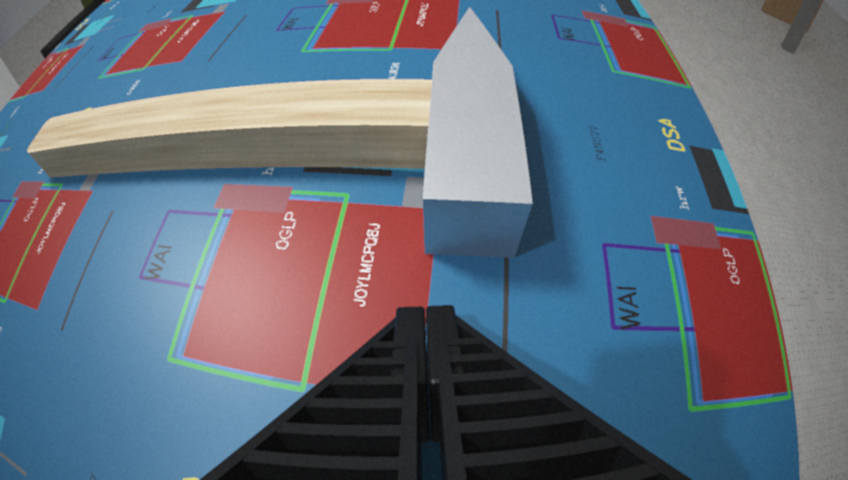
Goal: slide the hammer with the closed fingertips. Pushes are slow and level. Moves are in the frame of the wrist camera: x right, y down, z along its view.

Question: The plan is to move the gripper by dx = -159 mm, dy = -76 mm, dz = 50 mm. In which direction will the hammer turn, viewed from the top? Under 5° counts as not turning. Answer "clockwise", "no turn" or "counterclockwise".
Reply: clockwise

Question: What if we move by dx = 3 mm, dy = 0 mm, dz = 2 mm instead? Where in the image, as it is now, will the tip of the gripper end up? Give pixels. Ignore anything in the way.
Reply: (438, 332)

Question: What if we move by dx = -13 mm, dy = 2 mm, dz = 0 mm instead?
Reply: (377, 341)
